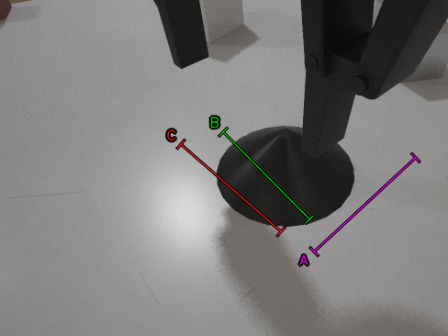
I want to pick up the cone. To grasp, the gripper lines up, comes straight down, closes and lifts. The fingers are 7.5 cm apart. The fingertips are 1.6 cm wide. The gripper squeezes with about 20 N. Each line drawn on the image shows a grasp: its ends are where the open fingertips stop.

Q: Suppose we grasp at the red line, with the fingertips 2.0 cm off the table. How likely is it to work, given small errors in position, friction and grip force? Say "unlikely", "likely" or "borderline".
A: unlikely
